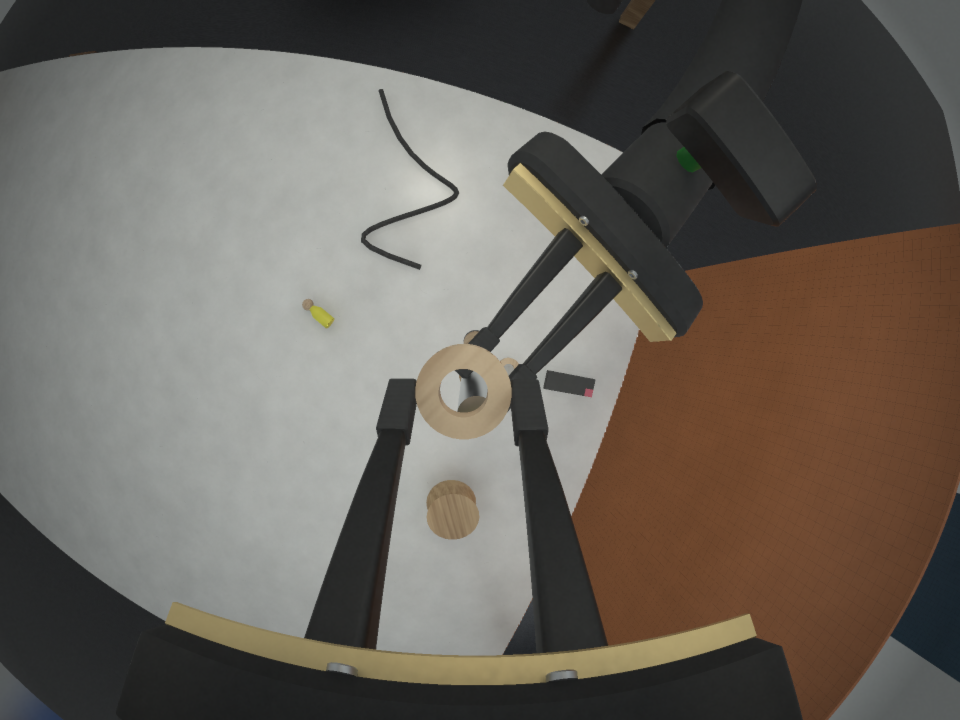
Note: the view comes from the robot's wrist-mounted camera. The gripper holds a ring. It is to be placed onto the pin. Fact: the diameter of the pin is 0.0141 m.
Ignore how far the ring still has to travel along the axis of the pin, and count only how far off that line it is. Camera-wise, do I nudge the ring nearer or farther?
farther
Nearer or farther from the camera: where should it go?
farther
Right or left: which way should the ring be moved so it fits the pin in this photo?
right
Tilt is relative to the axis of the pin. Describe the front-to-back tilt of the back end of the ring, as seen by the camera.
Leaning toward the camera
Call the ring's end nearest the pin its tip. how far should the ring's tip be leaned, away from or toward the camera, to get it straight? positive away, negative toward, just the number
-5.9°
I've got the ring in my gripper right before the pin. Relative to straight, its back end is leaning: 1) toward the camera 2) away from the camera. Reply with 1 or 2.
1
